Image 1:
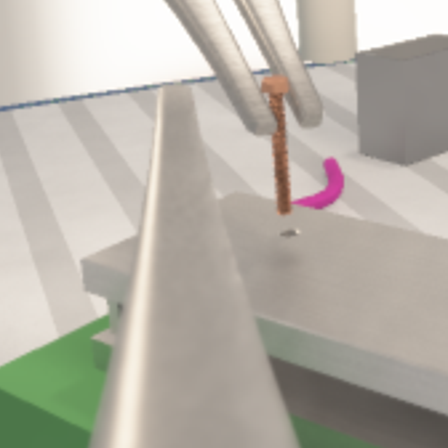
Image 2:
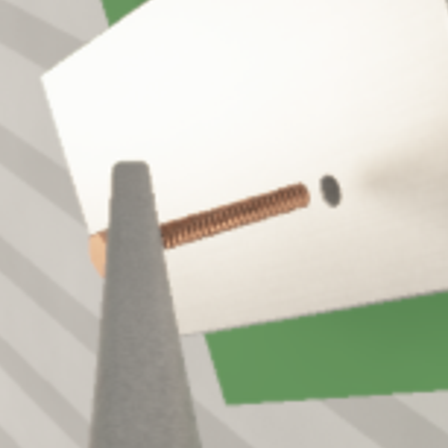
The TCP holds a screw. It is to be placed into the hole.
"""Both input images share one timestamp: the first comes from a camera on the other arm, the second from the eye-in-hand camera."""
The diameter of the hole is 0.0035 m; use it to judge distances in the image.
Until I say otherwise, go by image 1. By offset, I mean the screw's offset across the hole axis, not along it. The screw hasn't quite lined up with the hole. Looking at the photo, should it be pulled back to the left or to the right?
It should be pulled back to the right.

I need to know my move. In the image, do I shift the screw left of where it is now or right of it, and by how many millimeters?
Right of it, 0.7 mm

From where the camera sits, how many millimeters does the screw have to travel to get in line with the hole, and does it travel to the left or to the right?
0.7 mm, to the right
